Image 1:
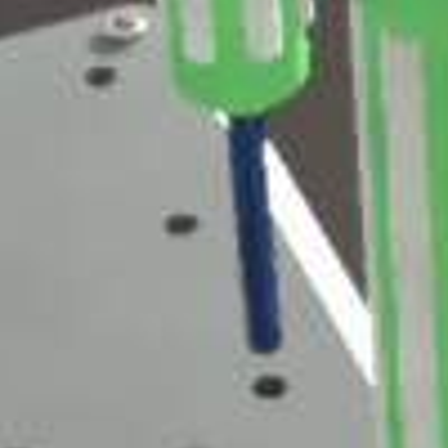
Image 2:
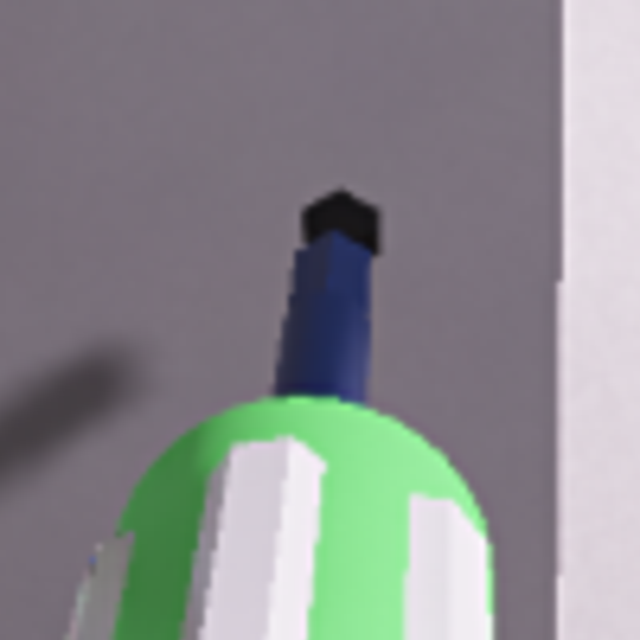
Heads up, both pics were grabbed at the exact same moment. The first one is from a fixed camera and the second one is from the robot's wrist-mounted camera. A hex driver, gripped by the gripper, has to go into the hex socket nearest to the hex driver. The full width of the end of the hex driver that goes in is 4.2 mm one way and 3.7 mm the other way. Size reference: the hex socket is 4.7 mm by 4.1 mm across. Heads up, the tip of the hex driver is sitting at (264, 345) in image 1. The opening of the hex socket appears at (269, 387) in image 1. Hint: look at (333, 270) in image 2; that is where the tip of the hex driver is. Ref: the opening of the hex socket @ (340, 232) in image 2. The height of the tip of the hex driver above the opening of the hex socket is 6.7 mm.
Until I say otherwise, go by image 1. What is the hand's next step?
It's lined up and straight, so push it straight in.
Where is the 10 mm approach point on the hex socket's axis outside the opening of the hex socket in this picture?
(264, 324)
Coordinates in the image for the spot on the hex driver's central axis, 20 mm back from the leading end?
(253, 215)
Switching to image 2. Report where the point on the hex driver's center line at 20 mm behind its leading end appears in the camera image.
(319, 402)
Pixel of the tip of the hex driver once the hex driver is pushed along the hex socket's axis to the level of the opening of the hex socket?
(337, 232)
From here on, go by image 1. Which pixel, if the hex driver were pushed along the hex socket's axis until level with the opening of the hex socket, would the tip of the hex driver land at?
(268, 387)
